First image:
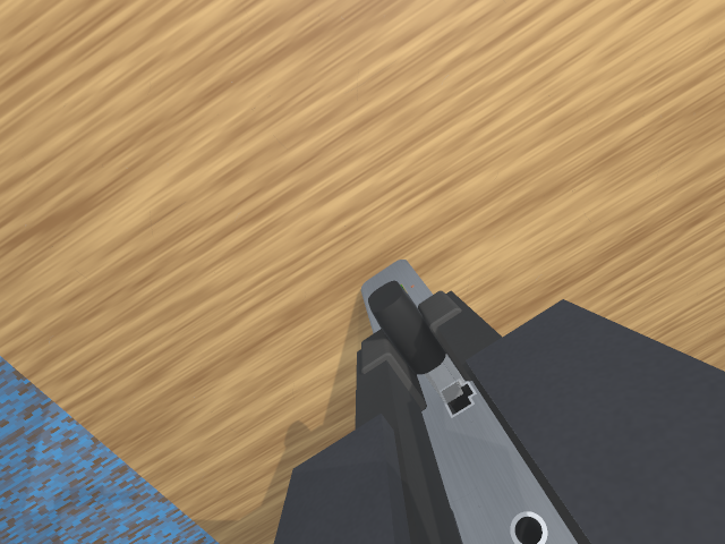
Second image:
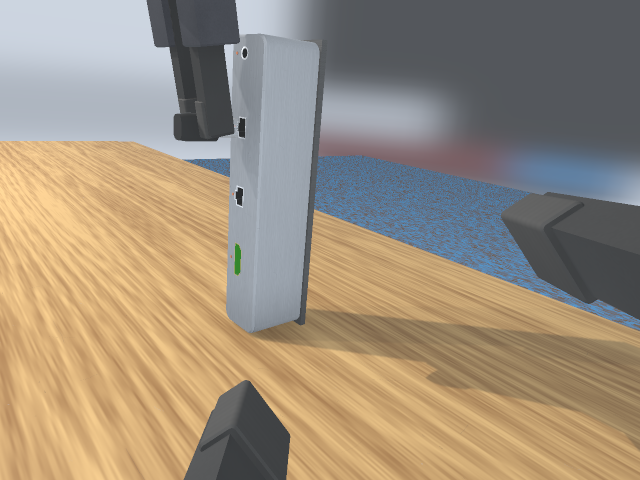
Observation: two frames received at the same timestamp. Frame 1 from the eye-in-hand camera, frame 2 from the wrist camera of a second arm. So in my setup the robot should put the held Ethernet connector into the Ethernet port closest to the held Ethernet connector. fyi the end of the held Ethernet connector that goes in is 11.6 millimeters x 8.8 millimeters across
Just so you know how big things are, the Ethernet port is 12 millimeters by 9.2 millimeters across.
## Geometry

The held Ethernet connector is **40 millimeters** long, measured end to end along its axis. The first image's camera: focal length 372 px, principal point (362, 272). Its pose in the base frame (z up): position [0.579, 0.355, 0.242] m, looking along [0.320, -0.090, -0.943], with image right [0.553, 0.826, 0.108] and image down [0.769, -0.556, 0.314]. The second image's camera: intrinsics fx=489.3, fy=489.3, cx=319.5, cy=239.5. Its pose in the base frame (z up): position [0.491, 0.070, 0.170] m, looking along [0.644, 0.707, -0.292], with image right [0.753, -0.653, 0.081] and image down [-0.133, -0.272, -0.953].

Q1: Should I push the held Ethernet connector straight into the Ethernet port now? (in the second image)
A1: Yes. It's lined up and straight, so slide it straight in.
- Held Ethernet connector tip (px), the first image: (448, 388)
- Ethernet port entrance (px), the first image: (455, 397)
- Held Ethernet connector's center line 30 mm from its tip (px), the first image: (401, 320)
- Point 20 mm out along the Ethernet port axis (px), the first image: (425, 355)
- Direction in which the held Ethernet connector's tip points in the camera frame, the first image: [0.55, 0.78, 0.32]
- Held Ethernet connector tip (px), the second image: (236, 127)
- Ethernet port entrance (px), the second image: (242, 127)
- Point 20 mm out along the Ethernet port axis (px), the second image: (214, 127)
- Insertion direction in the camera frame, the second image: [0.75, -0.13, 0.64]
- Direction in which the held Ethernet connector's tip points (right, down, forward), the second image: [0.76, -0.14, 0.64]
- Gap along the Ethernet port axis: 5 mm
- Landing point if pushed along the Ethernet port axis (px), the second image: (242, 127)
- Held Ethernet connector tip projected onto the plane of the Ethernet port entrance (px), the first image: (455, 397)
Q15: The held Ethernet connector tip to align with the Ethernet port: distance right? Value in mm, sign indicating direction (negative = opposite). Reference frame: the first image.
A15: 0
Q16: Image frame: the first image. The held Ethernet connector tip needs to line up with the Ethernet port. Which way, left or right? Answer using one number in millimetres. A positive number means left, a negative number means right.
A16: 0
